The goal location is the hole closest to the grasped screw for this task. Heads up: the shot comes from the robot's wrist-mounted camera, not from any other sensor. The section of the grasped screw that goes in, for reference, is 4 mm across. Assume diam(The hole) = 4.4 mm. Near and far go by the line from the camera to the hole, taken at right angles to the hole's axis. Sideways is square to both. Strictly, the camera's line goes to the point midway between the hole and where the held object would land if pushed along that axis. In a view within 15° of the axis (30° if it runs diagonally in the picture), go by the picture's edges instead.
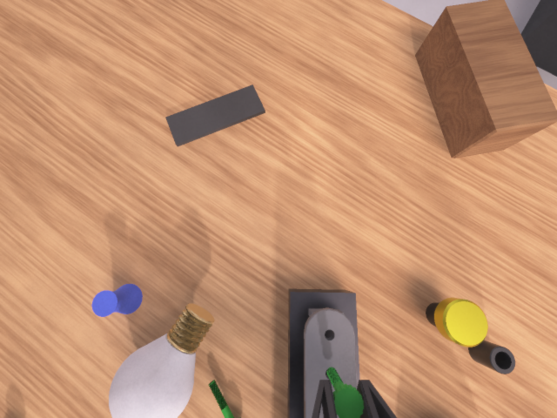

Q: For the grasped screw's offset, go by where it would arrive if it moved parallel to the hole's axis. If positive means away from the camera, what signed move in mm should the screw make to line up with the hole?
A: +1.4 mm
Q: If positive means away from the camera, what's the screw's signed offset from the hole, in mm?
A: -1.4 mm
